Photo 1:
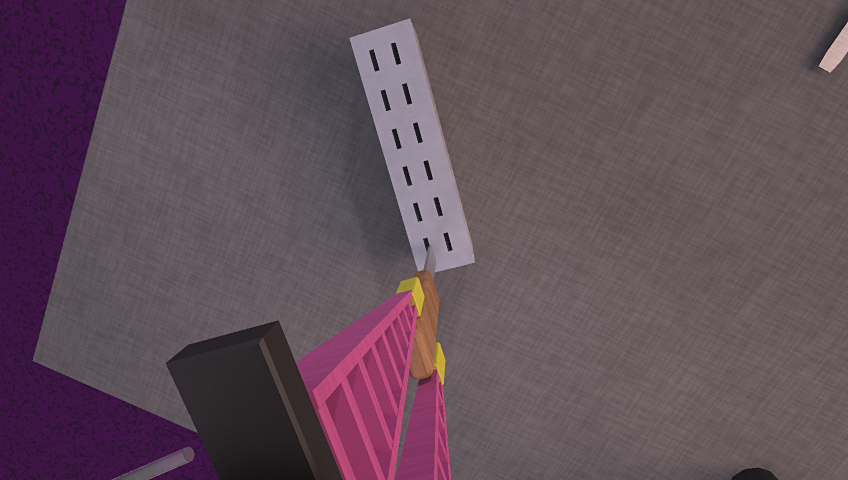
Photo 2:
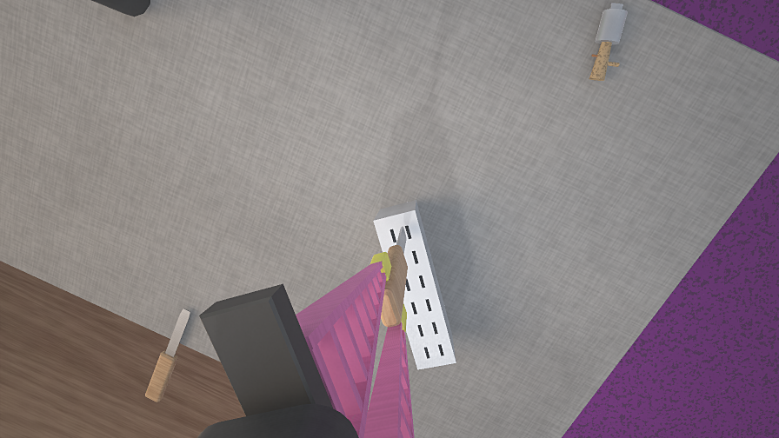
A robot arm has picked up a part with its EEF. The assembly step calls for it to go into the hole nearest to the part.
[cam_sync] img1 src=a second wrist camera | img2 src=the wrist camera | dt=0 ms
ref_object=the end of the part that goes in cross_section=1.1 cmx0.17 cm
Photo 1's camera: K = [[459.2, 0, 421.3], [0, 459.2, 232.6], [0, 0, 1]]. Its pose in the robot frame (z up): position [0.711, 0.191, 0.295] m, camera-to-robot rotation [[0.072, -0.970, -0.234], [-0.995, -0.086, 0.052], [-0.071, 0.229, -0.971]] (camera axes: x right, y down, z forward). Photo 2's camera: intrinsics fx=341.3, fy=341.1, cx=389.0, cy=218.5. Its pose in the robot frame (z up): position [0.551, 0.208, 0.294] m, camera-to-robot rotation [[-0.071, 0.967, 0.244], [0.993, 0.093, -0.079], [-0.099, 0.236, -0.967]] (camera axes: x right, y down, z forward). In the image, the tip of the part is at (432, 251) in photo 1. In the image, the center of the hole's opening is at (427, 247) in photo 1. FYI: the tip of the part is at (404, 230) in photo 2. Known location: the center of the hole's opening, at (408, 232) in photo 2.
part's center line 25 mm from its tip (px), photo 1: (430, 262)
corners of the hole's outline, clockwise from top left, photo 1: (422, 238), (427, 237), (432, 255), (428, 256)
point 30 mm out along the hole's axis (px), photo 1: (424, 260)
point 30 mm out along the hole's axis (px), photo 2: (406, 242)
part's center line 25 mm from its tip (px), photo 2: (402, 239)
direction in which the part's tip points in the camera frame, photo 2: [0.10, -0.24, 0.97]
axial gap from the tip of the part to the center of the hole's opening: 2.7 mm
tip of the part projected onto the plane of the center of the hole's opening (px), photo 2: (404, 230)
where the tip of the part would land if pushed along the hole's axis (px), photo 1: (433, 250)

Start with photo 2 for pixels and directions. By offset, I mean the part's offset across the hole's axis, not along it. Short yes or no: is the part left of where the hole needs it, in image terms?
Yes

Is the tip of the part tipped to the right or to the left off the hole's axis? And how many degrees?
0°

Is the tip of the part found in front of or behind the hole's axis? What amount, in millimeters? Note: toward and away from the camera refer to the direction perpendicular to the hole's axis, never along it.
in front, 1.4 mm

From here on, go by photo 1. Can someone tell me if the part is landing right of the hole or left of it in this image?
It's landing right of it.
